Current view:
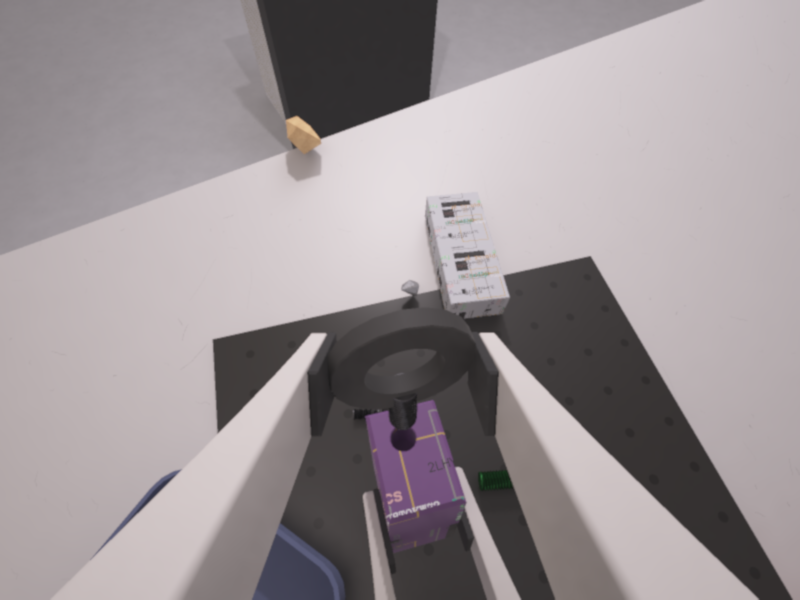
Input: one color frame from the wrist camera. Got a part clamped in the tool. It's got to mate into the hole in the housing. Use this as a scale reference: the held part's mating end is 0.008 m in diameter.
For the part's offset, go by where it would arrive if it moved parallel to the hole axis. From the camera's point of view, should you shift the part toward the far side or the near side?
The far side
